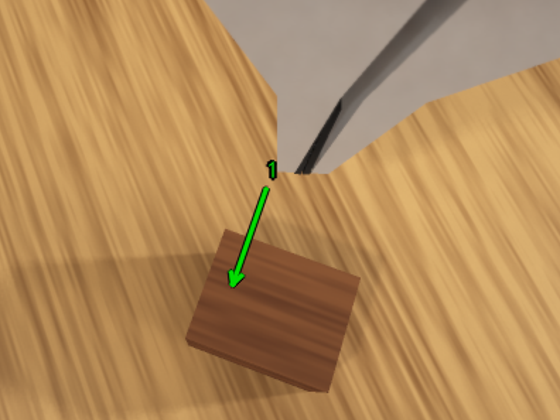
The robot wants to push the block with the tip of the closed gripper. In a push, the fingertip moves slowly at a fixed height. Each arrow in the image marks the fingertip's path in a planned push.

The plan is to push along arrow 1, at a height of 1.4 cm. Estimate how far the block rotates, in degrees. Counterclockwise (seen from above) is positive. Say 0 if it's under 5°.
27

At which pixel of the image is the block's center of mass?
(268, 313)

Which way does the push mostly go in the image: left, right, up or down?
down

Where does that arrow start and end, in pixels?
From (266, 188) to (232, 284)
